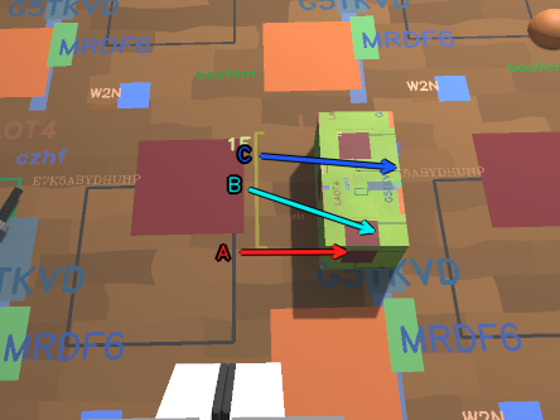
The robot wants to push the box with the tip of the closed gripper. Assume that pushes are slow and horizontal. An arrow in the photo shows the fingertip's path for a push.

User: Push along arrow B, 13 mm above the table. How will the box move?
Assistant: It slides, and turns counterclockwise by about 45° (seen from above).
